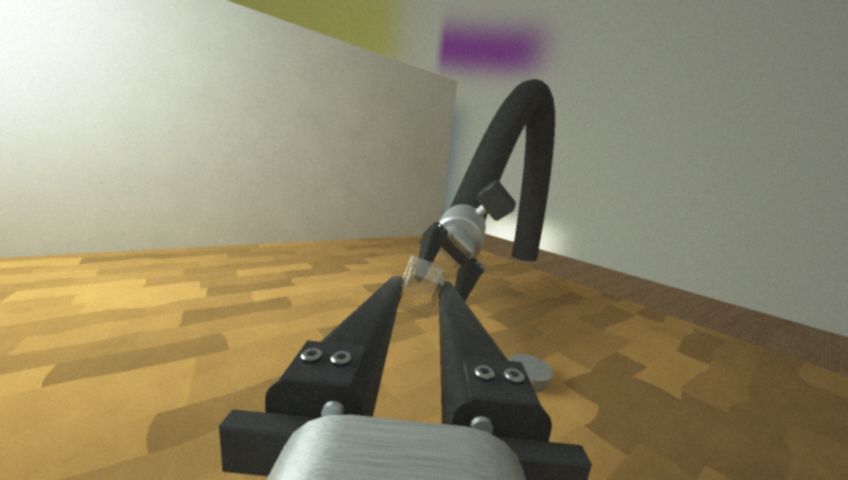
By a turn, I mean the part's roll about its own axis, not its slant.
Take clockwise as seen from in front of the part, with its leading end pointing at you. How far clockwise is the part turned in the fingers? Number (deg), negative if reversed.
-15

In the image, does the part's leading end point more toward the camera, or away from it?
Away

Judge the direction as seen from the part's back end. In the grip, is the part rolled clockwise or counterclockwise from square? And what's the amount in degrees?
15° clockwise

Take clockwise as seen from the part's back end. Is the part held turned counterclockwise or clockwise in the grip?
Clockwise
